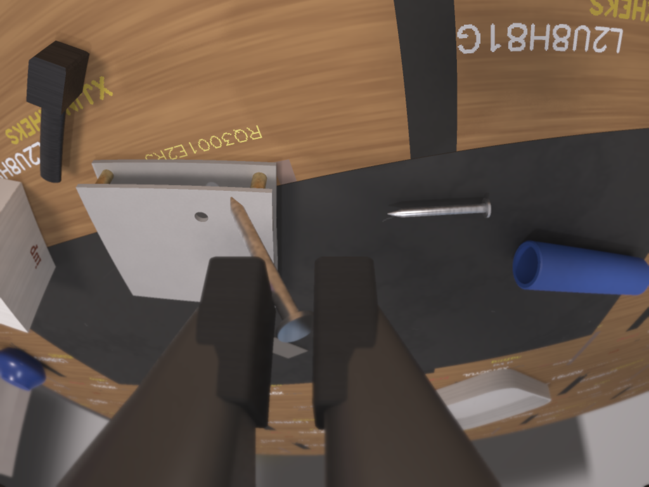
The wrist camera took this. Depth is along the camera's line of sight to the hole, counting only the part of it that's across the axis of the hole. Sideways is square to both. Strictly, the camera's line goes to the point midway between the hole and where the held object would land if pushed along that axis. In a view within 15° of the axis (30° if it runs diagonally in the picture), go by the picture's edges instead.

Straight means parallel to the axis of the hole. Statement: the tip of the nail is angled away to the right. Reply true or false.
false
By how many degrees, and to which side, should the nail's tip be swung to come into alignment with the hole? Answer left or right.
24 degrees, right
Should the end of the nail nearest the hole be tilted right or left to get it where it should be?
right
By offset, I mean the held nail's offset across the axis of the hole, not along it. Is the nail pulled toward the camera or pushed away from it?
pulled
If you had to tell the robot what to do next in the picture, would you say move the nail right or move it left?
I'd say move it left.
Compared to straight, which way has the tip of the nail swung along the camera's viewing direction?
Away from the camera
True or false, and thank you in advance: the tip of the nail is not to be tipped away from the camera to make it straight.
True
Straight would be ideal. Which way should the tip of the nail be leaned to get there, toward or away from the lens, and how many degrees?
Toward the lens, 14°
